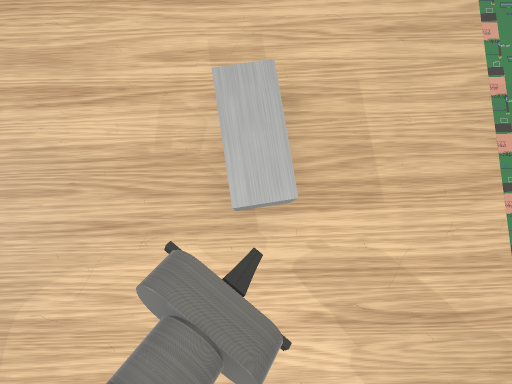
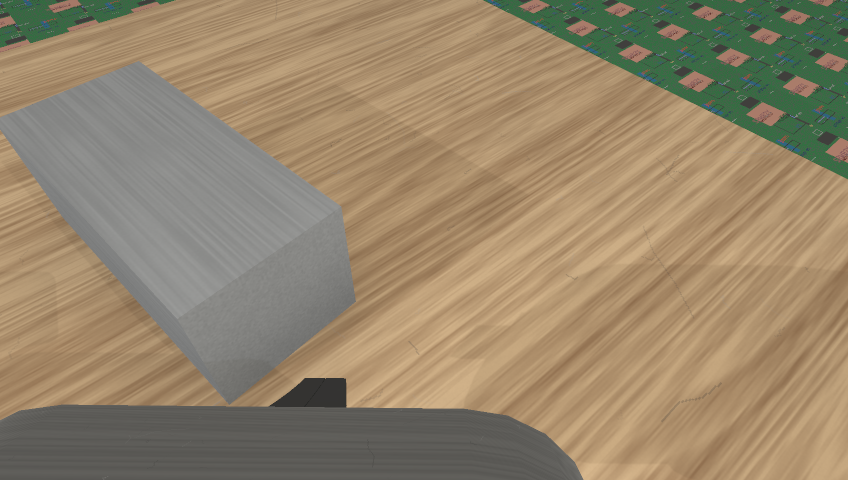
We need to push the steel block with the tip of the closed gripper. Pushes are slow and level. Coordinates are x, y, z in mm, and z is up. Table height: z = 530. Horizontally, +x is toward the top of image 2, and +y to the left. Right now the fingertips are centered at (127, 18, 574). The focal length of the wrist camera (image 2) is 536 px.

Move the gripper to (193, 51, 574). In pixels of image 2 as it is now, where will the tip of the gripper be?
(252, 206)

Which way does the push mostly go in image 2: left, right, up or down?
up

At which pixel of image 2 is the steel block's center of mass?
(178, 212)

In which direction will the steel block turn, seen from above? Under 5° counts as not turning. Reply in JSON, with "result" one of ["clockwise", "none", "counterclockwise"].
{"result": "counterclockwise"}

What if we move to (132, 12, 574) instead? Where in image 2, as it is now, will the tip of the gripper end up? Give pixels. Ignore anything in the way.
(350, 374)
